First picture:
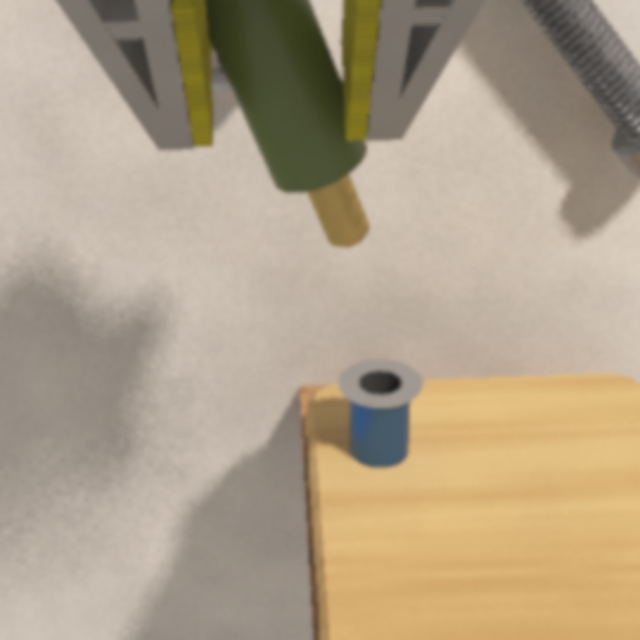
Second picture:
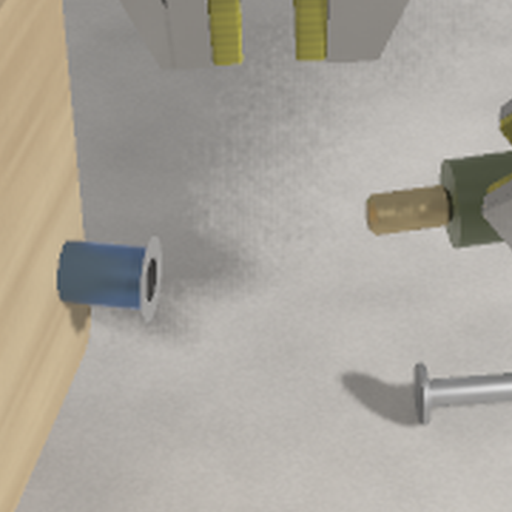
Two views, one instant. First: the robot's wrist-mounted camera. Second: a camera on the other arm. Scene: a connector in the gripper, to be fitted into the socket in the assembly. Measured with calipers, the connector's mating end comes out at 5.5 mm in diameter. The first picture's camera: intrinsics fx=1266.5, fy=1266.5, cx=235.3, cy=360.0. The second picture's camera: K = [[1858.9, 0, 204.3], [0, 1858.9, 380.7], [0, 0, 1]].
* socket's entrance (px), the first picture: (380, 382)
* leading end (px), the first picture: (351, 238)
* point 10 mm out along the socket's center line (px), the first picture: (381, 322)
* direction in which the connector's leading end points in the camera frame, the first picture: [0.38, 0.74, 0.55]
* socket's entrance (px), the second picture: (151, 279)
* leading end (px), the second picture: (367, 215)
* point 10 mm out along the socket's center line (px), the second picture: (223, 286)
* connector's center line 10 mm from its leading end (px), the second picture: (442, 205)
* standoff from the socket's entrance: 28.7 mm
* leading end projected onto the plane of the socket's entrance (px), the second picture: (155, 197)
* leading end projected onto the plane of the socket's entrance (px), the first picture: (351, 426)
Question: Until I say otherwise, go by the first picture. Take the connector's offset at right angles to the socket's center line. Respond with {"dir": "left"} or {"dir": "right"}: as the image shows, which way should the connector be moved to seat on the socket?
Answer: {"dir": "right"}
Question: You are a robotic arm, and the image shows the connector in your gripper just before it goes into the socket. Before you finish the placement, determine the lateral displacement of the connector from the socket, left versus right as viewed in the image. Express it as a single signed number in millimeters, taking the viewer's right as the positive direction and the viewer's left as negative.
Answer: -3.9 mm
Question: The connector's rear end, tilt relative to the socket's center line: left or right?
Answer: left
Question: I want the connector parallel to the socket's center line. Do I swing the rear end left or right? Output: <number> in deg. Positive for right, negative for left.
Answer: +19.3
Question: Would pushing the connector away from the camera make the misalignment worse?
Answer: No
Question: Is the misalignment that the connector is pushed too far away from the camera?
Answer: No
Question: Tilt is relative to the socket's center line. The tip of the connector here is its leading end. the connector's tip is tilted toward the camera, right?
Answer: no
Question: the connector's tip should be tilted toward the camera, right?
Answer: yes
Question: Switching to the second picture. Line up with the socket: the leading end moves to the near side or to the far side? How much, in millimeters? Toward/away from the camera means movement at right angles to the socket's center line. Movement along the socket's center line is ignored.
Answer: 1.8 mm to the far side
